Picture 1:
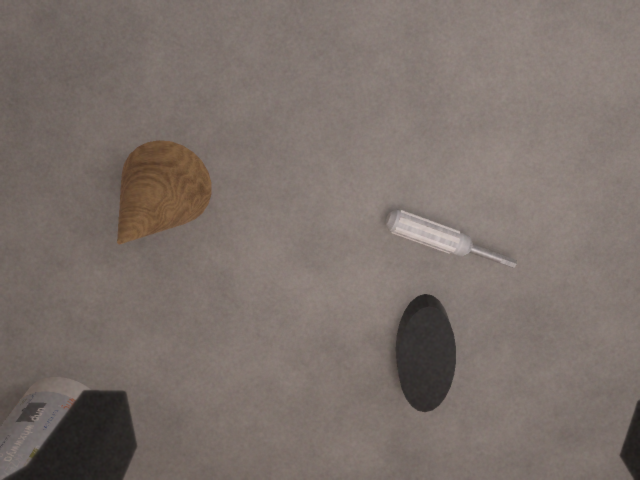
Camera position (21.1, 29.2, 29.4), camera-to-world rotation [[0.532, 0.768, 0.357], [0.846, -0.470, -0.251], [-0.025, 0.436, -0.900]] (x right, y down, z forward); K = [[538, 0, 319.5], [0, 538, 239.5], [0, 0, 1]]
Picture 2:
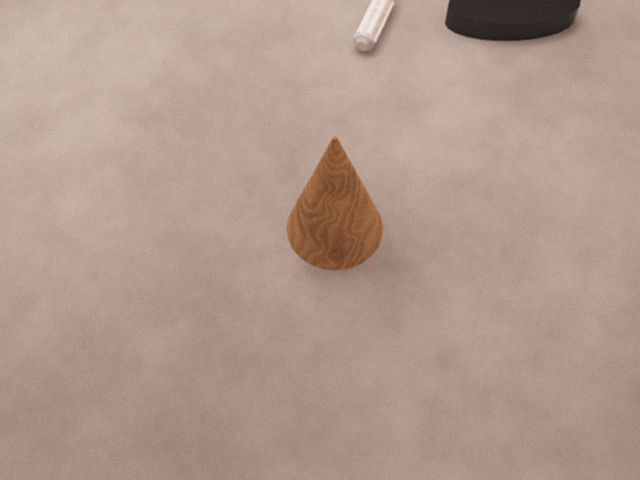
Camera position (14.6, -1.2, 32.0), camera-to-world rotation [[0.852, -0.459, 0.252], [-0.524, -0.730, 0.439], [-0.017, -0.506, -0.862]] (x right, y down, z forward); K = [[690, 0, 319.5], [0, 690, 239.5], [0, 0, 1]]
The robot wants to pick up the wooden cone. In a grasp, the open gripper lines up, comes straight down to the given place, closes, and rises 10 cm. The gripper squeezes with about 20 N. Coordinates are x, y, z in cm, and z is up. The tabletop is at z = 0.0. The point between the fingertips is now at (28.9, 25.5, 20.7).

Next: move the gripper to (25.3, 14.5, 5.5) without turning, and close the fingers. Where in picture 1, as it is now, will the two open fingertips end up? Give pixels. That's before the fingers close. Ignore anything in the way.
(21, 233) and (232, 235)

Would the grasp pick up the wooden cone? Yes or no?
Yes
